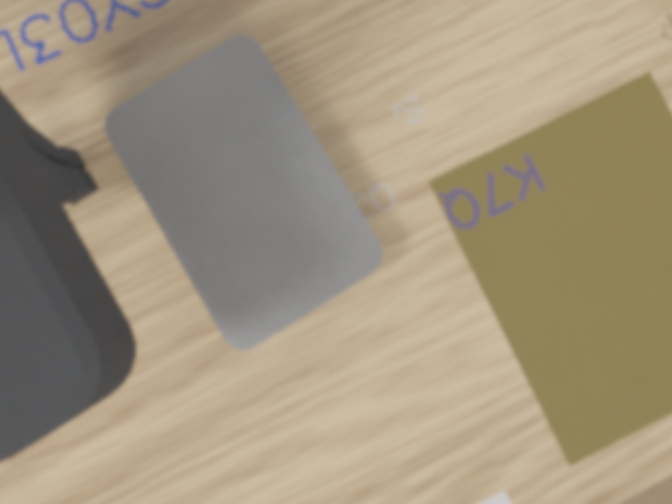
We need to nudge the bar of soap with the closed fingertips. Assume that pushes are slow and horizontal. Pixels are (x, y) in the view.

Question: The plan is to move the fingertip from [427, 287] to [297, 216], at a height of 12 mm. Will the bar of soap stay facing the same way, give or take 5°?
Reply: Yes
